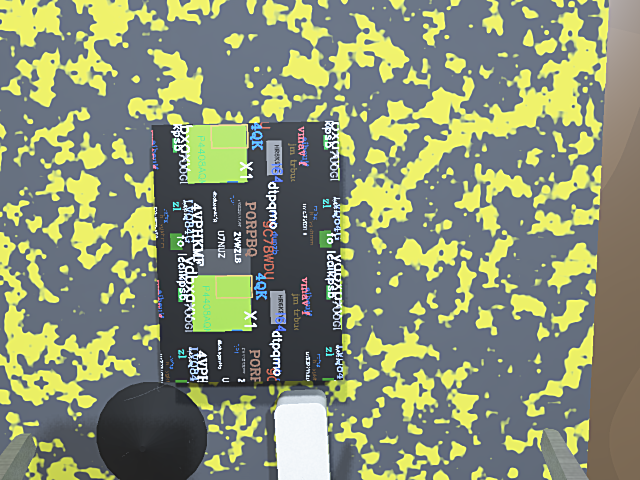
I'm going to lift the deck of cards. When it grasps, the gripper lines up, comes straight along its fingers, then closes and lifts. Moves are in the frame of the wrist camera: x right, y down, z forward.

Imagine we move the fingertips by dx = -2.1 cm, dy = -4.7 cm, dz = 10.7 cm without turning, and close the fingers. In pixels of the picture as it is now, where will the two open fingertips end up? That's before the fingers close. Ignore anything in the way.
(111, 227) and (385, 223)

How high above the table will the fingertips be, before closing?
1.0 cm

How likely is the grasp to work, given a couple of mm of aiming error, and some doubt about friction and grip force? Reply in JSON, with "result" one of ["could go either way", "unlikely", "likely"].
{"result": "likely"}
